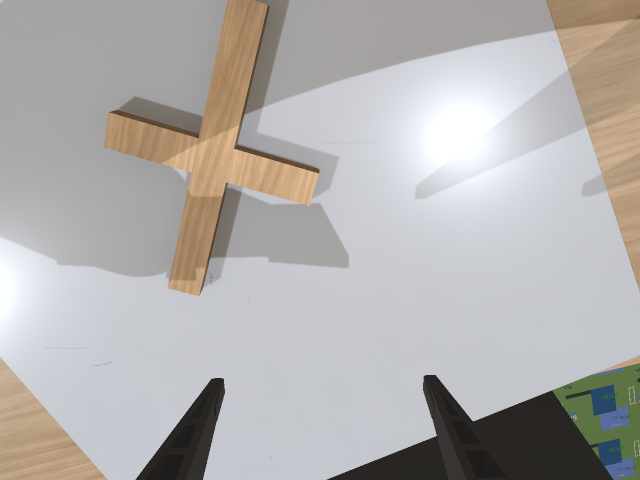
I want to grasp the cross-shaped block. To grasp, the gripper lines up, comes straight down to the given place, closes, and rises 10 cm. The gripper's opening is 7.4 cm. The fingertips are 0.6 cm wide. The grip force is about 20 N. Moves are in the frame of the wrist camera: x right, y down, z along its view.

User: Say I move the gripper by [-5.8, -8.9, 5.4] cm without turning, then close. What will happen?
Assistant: A finger hits the cross-shaped block on the way in.
